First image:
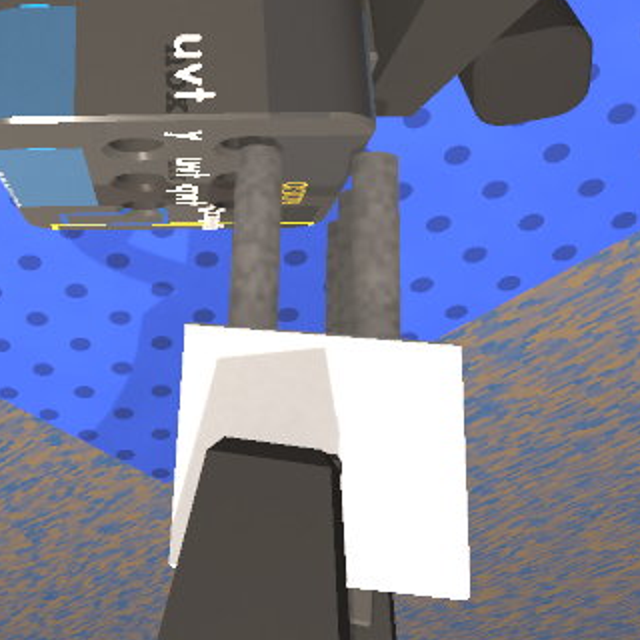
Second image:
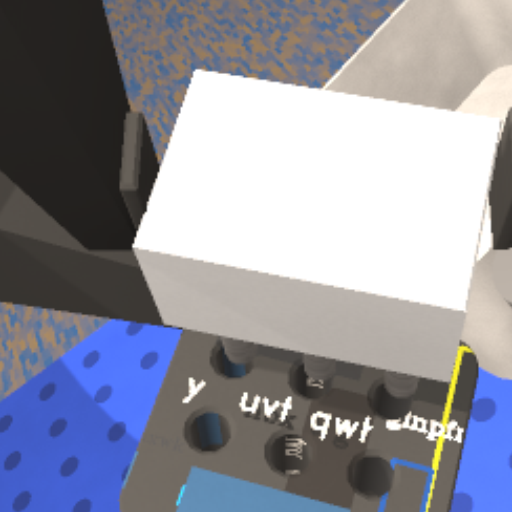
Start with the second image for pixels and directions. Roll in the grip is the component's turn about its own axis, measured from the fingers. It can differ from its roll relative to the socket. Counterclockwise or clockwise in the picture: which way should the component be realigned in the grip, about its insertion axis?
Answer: counterclockwise

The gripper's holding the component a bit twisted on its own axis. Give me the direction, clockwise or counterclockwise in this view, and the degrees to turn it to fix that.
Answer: Counterclockwise, 13°

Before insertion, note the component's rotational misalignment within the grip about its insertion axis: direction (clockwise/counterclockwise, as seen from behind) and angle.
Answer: Clockwise, 13°

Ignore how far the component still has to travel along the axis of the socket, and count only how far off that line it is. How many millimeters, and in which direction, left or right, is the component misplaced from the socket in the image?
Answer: 3 mm, right

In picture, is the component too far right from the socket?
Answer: Yes

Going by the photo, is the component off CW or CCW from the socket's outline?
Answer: It's off 2° CCW.

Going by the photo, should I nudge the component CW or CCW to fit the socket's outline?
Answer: Nudge it 2° CW.

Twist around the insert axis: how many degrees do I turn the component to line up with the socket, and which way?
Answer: 2°, clockwise

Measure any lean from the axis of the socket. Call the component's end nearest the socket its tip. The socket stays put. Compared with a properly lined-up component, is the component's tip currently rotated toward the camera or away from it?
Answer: The tip is rotated 4° away from the camera.

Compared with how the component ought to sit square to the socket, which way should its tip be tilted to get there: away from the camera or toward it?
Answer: Toward it

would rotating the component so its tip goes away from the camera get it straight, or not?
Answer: no

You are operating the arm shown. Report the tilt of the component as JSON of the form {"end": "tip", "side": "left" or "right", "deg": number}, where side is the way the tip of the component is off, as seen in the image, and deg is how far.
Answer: {"end": "tip", "side": "right", "deg": 3}

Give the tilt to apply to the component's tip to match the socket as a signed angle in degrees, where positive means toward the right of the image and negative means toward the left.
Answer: -3°

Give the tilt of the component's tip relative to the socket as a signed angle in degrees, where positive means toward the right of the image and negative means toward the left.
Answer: +3°

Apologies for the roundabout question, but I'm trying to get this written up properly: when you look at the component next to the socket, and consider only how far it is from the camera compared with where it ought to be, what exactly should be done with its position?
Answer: Move it closer to the camera

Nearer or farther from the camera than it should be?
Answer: farther

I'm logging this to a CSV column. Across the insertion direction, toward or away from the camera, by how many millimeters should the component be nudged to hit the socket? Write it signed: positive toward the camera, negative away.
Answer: 13
